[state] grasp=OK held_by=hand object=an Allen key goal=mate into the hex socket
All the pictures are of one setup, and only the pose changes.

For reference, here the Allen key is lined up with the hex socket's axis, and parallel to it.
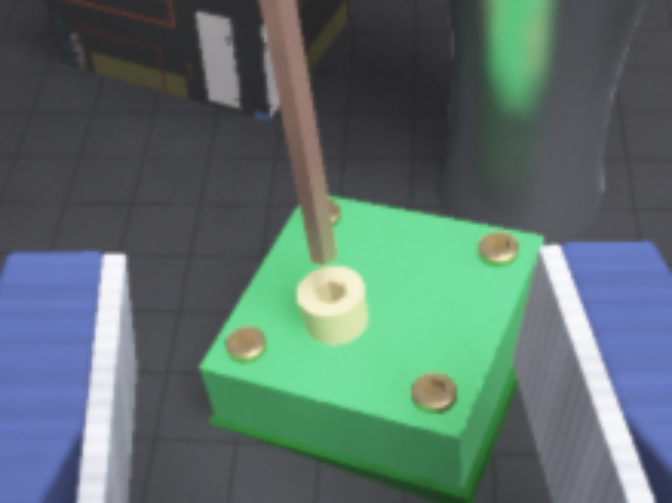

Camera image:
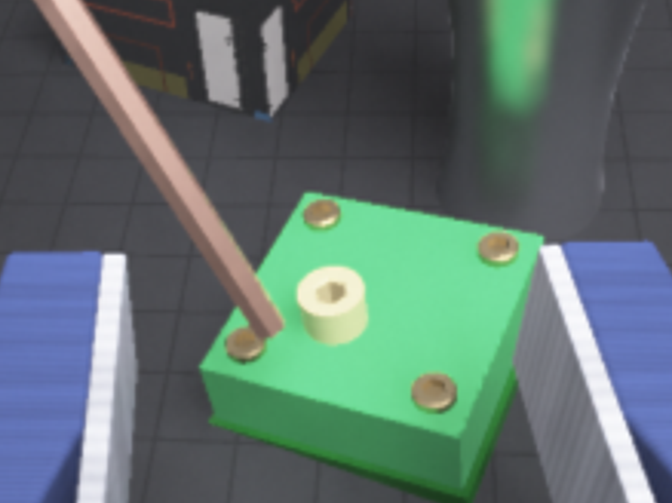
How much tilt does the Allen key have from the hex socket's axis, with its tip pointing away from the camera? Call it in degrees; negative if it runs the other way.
-12

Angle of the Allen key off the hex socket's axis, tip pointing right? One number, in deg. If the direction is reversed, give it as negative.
16

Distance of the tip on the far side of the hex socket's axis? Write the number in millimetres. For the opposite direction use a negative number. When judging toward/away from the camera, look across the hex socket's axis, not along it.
-12.1

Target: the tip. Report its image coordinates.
(271, 329)

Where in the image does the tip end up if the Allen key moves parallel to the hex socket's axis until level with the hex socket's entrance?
(280, 365)

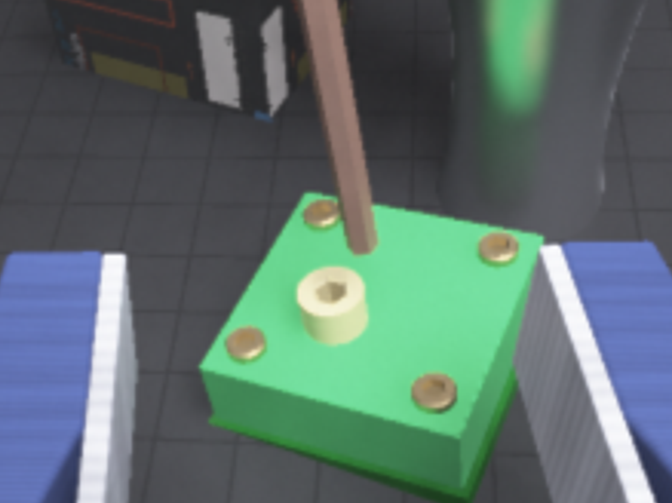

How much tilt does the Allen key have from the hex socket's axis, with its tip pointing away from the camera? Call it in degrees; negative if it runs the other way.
-3

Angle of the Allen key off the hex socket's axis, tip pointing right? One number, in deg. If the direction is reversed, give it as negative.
2

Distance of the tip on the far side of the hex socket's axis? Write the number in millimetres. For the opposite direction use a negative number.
-1.9

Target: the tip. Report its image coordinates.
(363, 247)

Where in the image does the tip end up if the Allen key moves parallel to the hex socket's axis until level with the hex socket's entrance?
(369, 293)

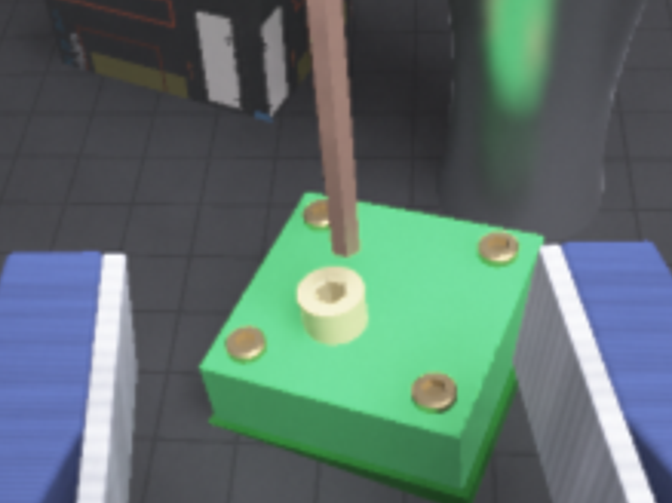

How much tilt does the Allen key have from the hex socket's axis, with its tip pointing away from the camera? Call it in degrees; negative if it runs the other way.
-5

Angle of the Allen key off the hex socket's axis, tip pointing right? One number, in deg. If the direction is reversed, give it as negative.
-3

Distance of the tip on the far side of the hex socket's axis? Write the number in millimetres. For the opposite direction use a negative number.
-1.2

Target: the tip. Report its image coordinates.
(345, 249)

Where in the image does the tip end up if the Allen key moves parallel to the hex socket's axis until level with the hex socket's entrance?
(352, 293)

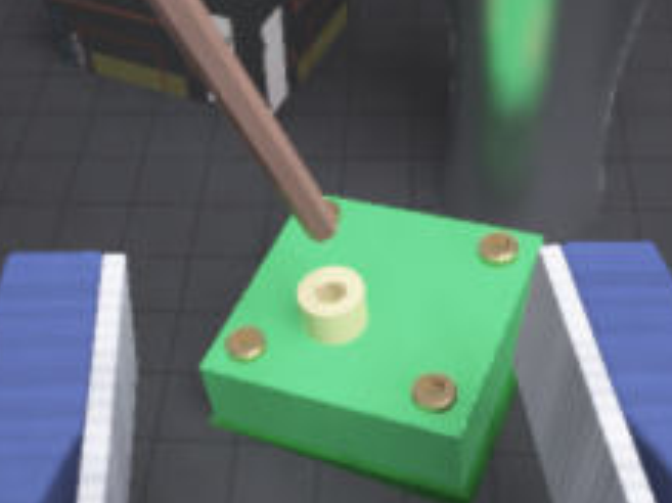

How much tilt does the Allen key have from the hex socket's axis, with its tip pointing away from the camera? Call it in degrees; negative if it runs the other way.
6

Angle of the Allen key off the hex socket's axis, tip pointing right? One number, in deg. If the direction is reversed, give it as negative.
15

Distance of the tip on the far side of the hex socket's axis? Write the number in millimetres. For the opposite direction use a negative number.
-6.1

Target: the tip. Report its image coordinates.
(324, 231)

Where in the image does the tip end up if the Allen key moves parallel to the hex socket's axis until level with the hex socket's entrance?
(340, 320)

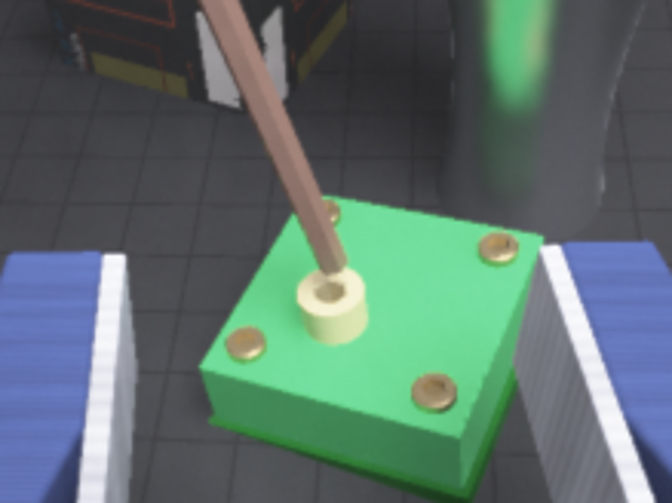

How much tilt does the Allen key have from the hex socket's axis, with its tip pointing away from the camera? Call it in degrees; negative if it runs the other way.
-5

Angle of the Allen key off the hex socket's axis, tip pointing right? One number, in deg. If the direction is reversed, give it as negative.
11

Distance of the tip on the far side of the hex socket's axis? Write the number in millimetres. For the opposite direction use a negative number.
-0.6

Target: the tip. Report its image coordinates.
(334, 266)

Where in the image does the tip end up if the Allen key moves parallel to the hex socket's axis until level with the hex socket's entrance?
(339, 292)

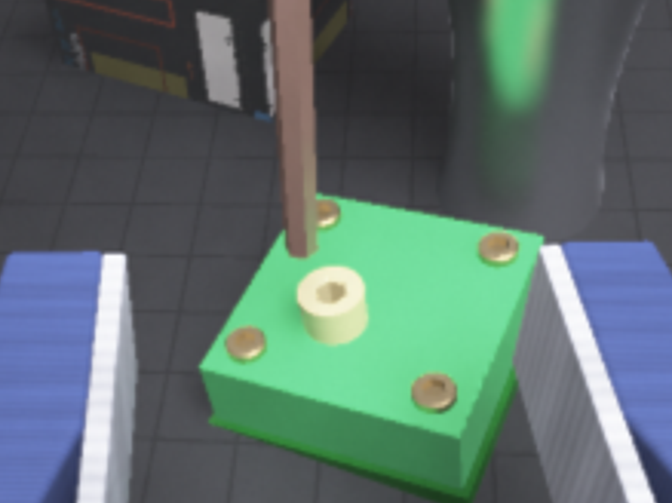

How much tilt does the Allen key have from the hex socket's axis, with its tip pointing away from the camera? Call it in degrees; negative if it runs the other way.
1

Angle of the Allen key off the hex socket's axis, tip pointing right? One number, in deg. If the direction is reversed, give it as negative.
-6

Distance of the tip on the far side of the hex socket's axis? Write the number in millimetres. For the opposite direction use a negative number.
-6.6

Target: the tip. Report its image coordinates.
(301, 249)

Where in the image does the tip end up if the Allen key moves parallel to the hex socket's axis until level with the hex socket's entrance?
(317, 327)

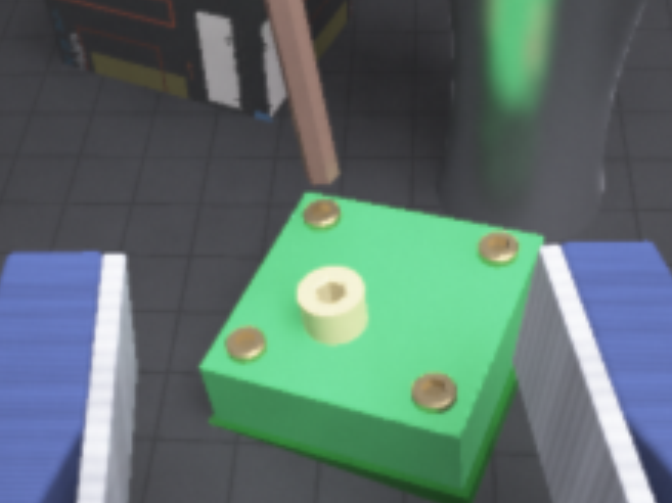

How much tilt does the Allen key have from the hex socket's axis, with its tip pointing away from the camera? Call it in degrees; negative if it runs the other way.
-2

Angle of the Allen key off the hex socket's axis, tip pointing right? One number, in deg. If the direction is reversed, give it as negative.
2

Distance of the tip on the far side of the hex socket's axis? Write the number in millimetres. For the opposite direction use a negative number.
3.0

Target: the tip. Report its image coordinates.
(322, 176)

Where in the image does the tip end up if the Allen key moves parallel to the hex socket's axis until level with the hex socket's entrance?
(339, 274)
